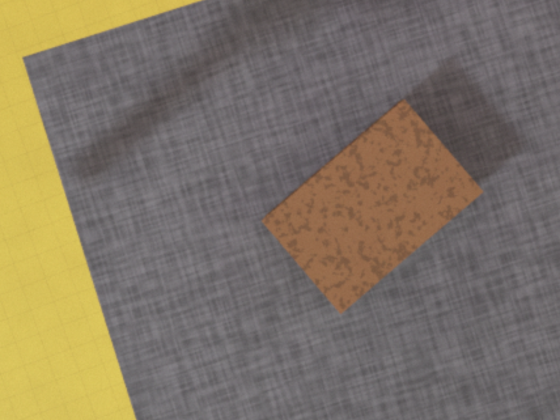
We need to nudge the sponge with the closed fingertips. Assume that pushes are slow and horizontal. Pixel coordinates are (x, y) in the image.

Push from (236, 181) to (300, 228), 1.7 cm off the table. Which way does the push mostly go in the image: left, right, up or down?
right

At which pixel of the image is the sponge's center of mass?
(370, 203)

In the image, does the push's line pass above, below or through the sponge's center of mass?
Below it

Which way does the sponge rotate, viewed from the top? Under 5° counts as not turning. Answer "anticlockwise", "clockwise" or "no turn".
anticlockwise
